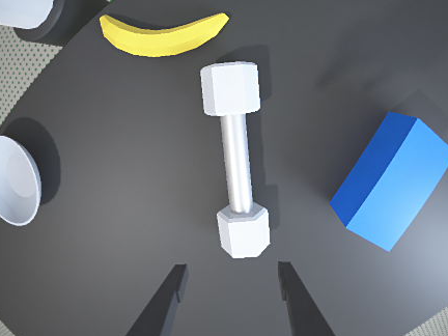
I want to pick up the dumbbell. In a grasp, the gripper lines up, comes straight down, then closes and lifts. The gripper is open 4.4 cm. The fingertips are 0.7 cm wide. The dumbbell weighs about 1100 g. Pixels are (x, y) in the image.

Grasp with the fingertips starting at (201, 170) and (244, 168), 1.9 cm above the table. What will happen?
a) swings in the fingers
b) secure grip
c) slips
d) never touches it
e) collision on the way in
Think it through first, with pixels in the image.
Way in: a finger hits the dumbbell at (245, 175).
Answer: e
